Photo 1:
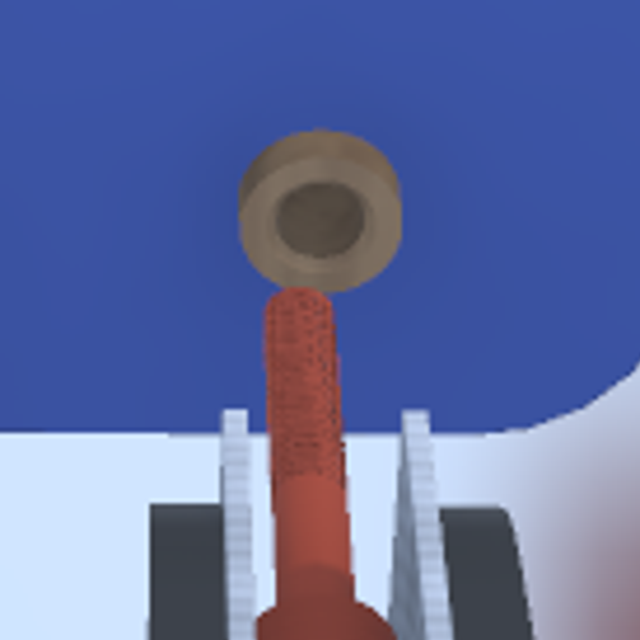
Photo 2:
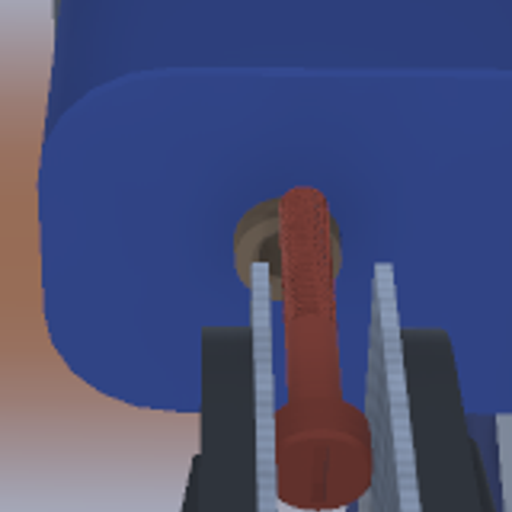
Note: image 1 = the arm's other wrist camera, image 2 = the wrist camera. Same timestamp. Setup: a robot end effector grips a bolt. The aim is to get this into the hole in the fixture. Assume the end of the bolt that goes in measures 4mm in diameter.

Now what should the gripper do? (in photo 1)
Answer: Move the bolt 1.6 mm right and 5.5 mm towards the camera. Then guide it straight in.
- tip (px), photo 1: [298, 314]
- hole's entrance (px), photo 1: [321, 227]
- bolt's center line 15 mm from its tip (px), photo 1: [308, 487]
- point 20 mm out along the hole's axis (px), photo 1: [338, 459]
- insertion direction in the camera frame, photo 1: [0.00, -0.57, 0.82]
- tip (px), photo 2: [303, 205]
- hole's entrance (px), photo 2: [288, 259]
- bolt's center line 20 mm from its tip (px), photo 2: [313, 366]
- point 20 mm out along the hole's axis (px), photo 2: [296, 423]
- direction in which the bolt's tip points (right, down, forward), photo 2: [0.00, -0.57, 0.82]
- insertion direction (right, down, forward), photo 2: [0.00, -0.57, 0.82]
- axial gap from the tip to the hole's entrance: 0.1 mm
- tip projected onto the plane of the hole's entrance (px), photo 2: [303, 204]
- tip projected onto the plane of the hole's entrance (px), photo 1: [298, 312]
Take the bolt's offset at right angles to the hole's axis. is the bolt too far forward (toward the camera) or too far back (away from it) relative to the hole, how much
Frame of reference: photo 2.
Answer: too far forward, 5.5 mm
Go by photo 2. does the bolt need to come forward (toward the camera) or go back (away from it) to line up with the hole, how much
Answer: back, 5.5 mm
